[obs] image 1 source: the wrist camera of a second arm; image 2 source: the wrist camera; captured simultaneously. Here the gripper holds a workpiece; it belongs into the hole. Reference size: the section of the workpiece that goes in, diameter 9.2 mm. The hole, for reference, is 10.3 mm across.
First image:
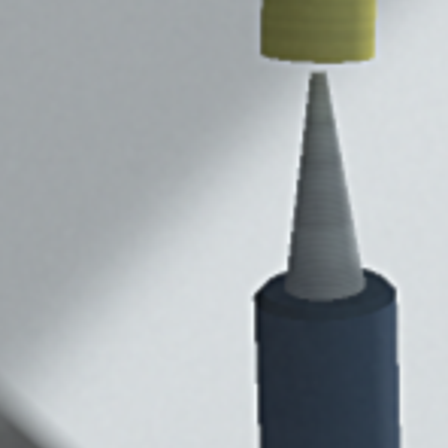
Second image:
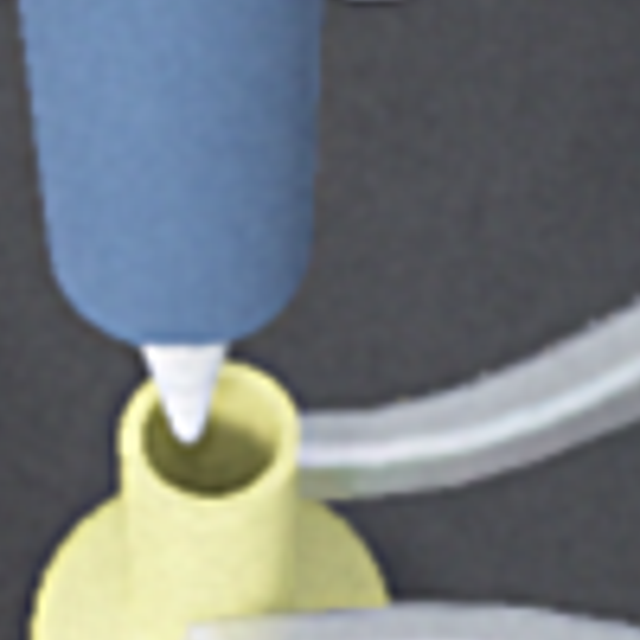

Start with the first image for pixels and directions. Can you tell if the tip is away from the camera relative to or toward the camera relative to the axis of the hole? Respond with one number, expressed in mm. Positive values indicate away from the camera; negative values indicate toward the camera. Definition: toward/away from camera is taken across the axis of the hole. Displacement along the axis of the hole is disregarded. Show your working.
The first image: tip at (318, 72), hole at (317, 55)
The second image: tip at (188, 426), hole at (210, 436)
Let g be the gap along the axis, d the offset away from the first image's camera, and s the offset to the right in the first image
s ≈ 0.2 mm
In the first image it looks 1.9 mm out along the axis: 0.99 g - 0.13 d = 1.9
In the second image it looks -1.6 mm across the axis (right is positive): -0.99 d + 0.15 s = -1.6
Solving: g = 2.1 mm, d = 1.6 mm
=> 1.6
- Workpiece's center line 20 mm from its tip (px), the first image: (323, 246)
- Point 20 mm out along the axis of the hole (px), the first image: (312, 232)
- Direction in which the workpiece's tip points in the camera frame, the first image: [-0.03, -1.00, -0.09]
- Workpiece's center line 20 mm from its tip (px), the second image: (183, 281)
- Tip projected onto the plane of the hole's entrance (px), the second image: (189, 441)
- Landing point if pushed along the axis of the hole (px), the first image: (319, 53)

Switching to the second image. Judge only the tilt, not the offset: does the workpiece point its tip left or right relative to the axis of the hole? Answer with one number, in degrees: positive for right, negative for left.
0
